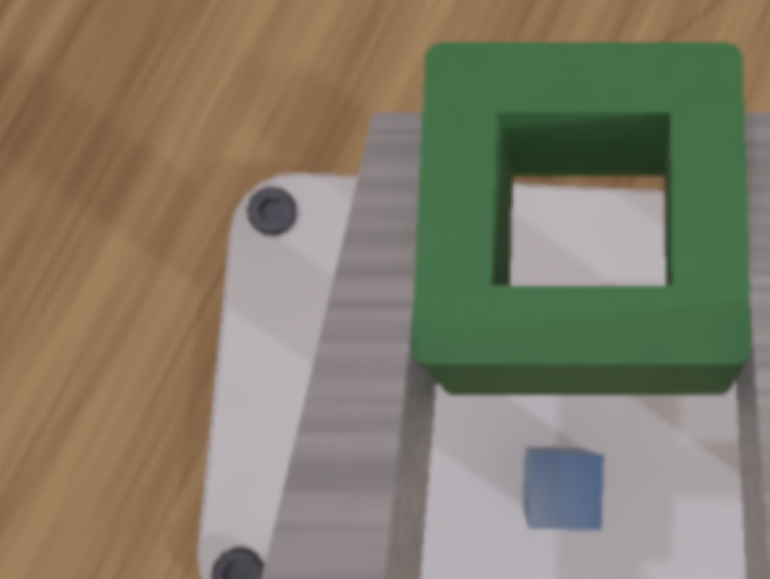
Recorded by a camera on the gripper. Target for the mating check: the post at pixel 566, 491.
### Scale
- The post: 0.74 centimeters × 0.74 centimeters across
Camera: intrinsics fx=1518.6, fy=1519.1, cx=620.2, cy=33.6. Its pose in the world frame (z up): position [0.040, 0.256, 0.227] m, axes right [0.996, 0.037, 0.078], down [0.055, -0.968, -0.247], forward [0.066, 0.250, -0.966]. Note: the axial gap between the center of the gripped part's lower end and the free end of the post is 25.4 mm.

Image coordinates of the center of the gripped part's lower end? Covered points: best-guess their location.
[588, 251]
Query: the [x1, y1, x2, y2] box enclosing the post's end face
[528, 452, 604, 531]
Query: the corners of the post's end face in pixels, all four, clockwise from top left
[532, 452], [604, 455], [601, 531], [528, 528]
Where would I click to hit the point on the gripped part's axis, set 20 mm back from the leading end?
[582, 197]
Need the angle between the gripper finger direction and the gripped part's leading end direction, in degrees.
70°
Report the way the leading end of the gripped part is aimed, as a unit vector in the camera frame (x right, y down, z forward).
[0.00, 0.34, 0.94]
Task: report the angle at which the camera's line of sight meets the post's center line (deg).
4°
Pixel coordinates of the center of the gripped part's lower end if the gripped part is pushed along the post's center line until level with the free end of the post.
[574, 277]
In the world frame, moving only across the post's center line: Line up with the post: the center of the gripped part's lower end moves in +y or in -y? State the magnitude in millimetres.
-y, 22 mm
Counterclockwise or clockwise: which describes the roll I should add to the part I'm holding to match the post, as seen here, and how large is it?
Clockwise, 2°.
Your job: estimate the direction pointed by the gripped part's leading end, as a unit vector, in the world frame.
[0.08, -0.10, -0.99]
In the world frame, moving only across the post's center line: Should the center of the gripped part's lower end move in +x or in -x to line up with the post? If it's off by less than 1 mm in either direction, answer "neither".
neither
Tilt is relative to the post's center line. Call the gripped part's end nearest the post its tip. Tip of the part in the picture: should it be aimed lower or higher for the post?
higher
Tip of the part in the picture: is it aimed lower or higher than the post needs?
lower
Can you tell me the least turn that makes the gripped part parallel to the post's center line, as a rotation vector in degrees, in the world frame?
[6, 5, 0]
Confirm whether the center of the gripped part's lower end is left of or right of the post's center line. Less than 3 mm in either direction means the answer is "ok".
ok
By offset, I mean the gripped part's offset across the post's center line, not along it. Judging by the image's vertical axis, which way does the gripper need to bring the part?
Down
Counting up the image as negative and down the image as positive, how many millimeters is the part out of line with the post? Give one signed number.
-22 mm
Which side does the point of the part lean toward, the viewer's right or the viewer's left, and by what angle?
The viewer's right, 4°
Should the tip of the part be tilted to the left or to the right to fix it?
The tip should be tilted to the left.
